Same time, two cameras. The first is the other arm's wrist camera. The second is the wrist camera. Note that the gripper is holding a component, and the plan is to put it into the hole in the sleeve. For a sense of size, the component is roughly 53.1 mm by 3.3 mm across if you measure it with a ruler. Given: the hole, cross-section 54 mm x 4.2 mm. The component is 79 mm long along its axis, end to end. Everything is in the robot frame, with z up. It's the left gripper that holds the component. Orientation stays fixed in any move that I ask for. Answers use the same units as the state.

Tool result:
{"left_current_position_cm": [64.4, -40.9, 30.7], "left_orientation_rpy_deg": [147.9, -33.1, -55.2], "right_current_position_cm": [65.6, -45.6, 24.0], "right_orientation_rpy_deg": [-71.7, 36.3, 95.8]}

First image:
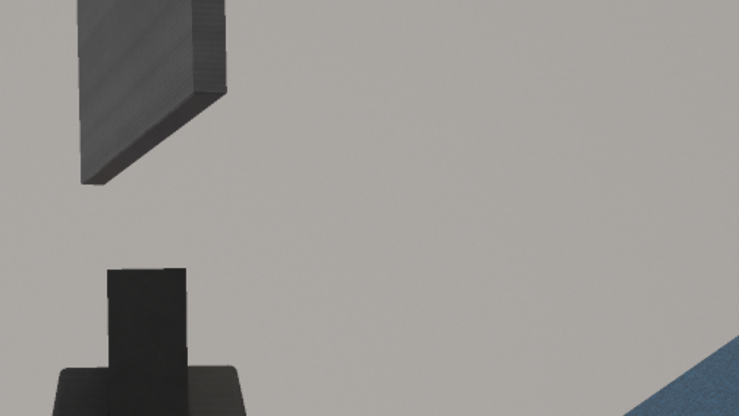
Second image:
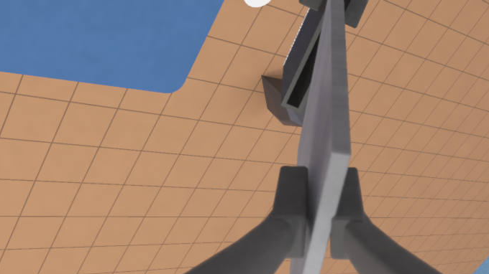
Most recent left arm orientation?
[147.9, -33.1, -55.2]
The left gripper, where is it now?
[64.4, -40.9, 30.7]
